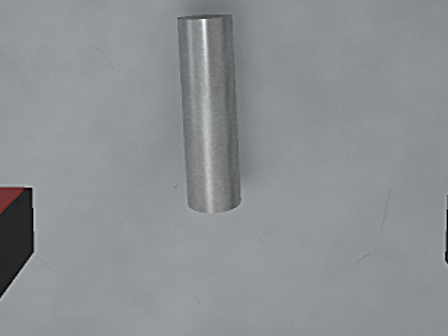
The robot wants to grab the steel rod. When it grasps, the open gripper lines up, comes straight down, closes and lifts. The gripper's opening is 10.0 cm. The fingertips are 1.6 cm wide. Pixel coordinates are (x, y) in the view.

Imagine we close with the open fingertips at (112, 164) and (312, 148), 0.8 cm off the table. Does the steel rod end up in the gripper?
Yes.
